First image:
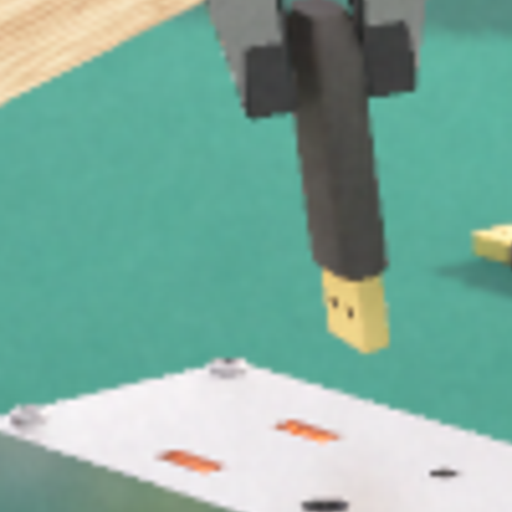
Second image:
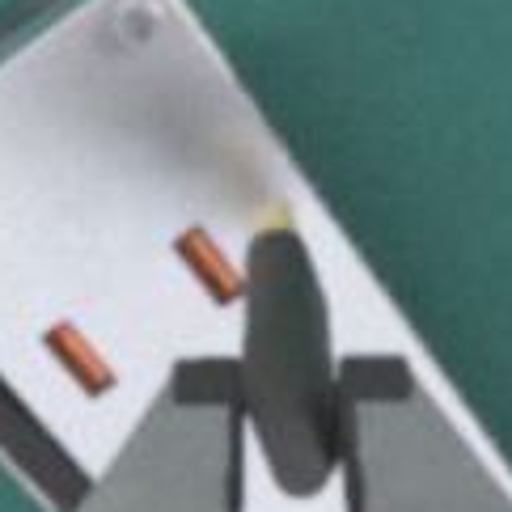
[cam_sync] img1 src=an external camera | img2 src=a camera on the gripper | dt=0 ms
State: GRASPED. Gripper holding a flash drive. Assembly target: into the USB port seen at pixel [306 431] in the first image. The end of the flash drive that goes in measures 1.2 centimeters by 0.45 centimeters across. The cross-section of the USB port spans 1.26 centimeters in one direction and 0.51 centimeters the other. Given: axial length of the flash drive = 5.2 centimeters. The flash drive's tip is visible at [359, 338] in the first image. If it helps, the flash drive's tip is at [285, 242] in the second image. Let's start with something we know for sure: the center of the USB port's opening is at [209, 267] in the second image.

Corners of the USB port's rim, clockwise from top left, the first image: [267, 425], [292, 419], [347, 436], [321, 443]
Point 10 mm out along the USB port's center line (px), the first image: [306, 366]
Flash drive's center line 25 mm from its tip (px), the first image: [339, 183]
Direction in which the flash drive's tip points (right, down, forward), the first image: [0.14, 0.85, 0.50]
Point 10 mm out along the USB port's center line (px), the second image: [217, 292]
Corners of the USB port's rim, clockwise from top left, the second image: [168, 243], [198, 222], [250, 291], [220, 311]
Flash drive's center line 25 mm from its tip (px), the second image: [288, 330]
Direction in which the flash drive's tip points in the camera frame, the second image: [-0.01, -0.52, 0.86]
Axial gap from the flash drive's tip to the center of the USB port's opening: 1.20 cm
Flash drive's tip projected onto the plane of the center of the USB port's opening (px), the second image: [273, 215]
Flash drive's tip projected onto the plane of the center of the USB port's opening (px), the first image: [360, 415]

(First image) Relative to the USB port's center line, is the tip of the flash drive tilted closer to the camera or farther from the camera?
Farther

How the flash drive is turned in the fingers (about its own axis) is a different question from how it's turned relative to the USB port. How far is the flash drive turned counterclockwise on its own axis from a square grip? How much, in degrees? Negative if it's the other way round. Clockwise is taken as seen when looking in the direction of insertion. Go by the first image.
+18

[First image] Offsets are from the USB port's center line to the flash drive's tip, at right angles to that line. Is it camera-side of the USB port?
No.

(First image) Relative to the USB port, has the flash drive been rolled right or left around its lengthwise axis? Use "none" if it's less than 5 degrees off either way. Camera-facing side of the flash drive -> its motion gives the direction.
Left

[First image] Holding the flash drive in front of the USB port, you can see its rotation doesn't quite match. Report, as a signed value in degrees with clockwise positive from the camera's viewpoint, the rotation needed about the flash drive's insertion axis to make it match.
-15 degrees
